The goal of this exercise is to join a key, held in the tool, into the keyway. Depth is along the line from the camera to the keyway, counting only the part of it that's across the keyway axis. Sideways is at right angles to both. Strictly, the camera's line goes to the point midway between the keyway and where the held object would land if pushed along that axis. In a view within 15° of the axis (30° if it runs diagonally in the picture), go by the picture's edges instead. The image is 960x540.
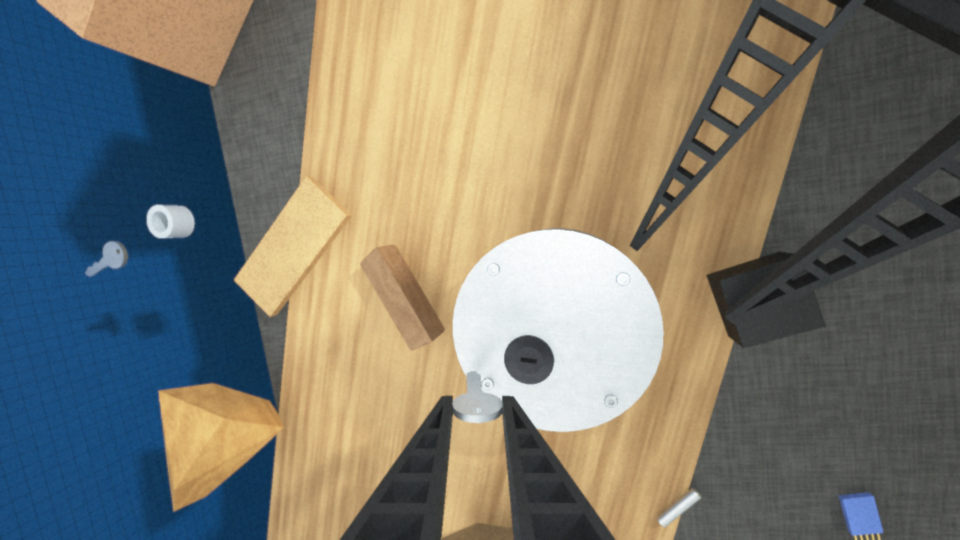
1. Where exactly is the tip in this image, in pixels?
(473, 372)

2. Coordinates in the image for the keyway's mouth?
(528, 360)

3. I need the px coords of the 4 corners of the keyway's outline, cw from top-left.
(520, 357), (536, 359), (536, 363), (520, 361)

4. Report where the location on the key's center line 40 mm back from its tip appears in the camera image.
(478, 411)

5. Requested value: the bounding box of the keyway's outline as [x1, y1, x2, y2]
[520, 357, 536, 363]

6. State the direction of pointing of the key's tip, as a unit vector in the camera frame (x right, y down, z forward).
[-0.05, -0.16, 0.99]

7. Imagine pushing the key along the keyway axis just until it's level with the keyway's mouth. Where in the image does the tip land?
(473, 372)

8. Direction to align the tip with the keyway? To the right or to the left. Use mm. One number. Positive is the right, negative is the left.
21

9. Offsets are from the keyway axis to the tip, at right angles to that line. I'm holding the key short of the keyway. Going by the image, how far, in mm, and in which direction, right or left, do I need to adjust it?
21 mm, right

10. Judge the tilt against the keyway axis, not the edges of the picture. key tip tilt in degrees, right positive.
-16

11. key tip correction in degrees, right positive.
16

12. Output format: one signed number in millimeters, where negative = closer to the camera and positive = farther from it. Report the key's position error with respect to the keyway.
19

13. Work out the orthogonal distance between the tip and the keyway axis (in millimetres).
28 mm
